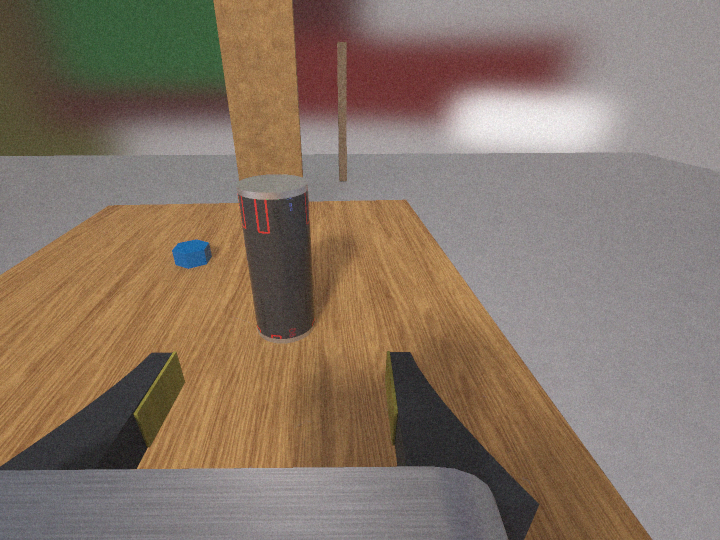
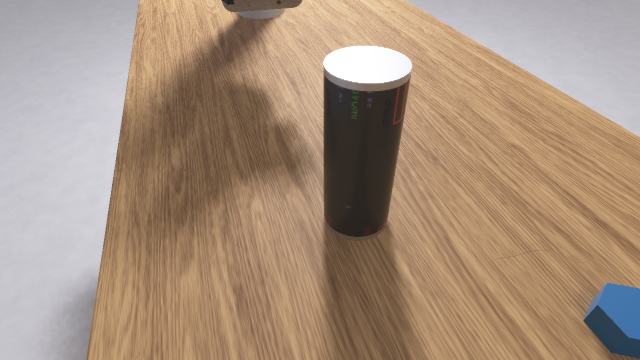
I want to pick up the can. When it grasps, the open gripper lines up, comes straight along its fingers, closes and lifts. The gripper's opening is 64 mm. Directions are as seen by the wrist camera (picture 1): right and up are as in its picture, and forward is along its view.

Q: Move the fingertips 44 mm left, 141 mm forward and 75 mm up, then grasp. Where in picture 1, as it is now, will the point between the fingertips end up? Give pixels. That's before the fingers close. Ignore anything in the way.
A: (264, 206)

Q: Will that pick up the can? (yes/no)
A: no
